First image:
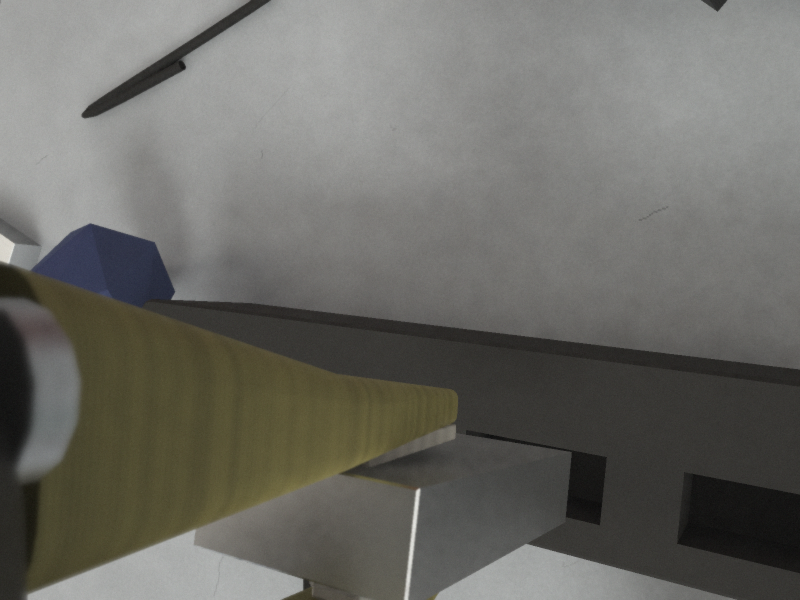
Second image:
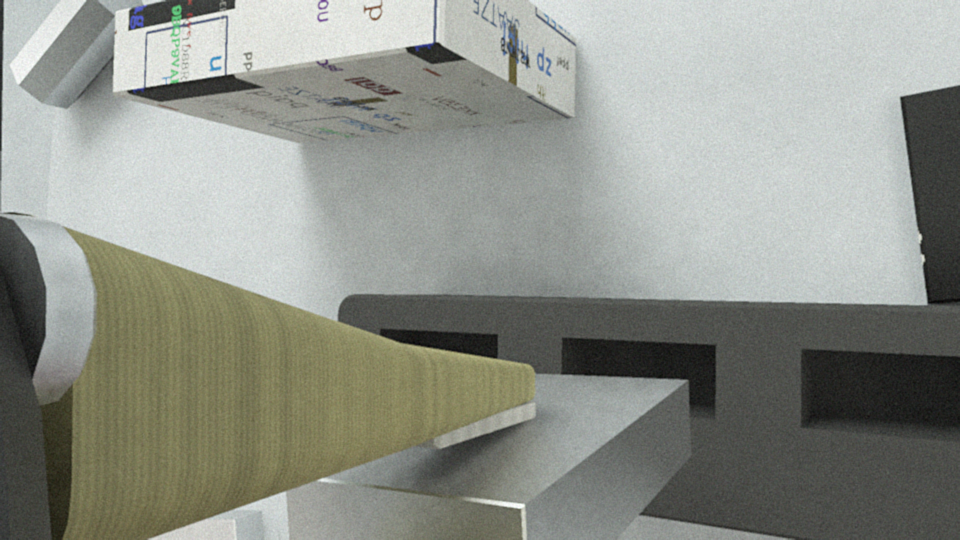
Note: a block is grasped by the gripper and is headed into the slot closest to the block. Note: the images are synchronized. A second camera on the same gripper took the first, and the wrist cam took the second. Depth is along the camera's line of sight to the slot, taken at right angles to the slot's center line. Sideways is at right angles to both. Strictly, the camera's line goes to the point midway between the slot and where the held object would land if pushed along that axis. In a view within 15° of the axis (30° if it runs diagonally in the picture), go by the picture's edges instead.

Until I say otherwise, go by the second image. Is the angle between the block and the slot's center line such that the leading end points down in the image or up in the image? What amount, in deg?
Up, 4.9 degrees
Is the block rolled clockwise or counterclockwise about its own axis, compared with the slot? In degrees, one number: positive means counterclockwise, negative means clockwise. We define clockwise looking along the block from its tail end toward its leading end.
1.7
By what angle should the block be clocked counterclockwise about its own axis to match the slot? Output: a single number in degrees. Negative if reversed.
-1.7
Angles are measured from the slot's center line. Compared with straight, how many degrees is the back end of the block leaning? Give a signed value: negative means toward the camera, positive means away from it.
+2.2°
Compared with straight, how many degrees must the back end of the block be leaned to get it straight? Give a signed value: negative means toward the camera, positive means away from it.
-2.2°
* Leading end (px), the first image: [491, 472]
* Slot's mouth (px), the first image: [529, 475]
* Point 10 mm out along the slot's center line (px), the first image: [507, 487]
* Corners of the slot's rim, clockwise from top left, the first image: [466, 429], [606, 457], [599, 525], [460, 491]
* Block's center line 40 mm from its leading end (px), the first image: [335, 510]
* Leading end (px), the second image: [604, 411]
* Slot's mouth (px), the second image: [634, 376]
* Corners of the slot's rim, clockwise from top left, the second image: [561, 337], [716, 344], [715, 419], [560, 405]
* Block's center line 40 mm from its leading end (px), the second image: [438, 520]
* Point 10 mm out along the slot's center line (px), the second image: [612, 383]
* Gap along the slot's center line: 15.3 mm
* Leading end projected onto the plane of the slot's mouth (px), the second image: [639, 398]
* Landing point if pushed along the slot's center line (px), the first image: [527, 454]
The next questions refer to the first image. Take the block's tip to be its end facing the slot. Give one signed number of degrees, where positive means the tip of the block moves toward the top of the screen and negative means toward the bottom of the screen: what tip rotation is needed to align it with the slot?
4.2
